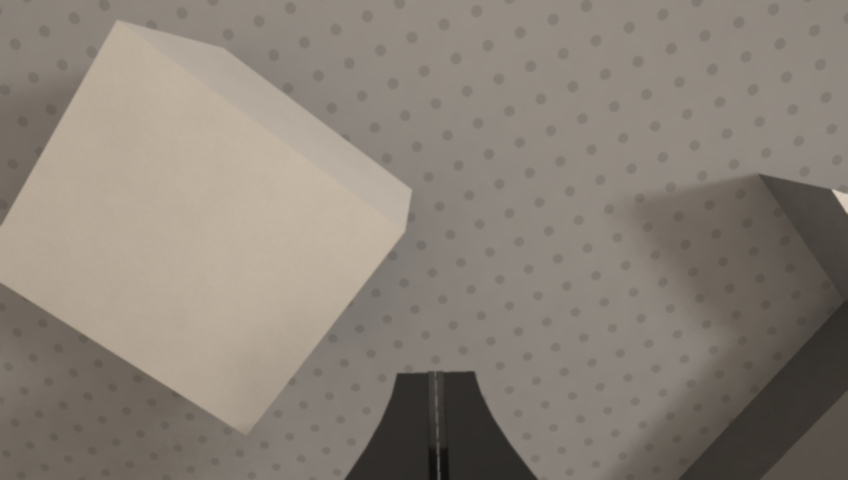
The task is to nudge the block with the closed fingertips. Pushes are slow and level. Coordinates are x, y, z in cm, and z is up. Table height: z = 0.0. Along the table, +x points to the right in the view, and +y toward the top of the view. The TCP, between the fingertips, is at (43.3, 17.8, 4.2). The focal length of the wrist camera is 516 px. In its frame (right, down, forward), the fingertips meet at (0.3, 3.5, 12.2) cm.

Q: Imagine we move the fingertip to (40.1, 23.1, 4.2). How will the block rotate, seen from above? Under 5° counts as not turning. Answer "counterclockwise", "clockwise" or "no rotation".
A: counterclockwise
